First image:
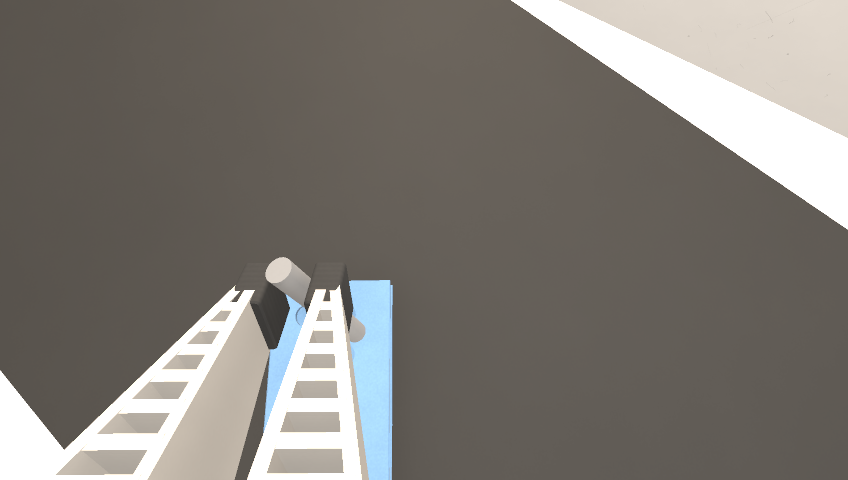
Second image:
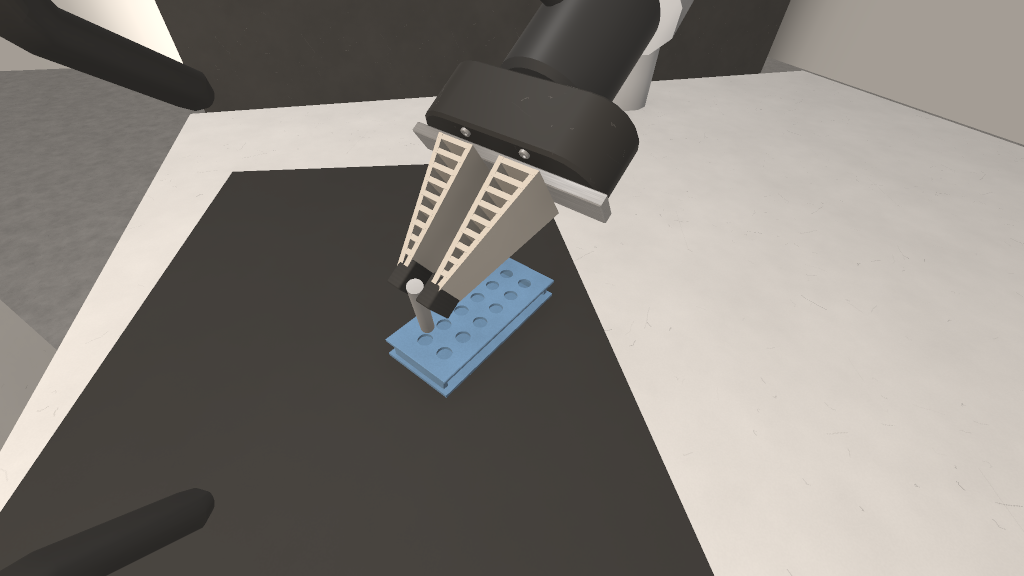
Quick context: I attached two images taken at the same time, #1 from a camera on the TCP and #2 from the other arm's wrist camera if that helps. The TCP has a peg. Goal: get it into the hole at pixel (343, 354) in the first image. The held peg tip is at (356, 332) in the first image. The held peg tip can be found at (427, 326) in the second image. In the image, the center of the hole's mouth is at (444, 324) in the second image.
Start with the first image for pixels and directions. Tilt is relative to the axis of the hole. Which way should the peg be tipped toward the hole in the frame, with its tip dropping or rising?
rising
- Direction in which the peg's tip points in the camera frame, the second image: [-0.08, 0.43, 0.90]
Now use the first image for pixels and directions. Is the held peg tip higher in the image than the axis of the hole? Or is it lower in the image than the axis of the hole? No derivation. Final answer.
Higher
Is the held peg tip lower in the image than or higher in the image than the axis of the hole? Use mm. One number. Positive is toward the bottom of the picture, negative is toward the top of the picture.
-7.9
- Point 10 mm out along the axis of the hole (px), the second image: (442, 312)
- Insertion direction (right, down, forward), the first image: [0.00, 0.27, 0.96]
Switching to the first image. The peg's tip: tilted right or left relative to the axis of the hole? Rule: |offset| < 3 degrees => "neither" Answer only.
Right
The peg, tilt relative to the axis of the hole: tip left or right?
Right
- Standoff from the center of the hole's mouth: 1.8 mm
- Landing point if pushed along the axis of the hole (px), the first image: (356, 332)
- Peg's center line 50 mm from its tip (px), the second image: (414, 287)
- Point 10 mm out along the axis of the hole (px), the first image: (337, 355)
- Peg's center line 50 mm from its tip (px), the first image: (280, 271)
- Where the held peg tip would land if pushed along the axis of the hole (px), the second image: (427, 328)
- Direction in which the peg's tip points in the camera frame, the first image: [0.26, 0.51, 0.82]
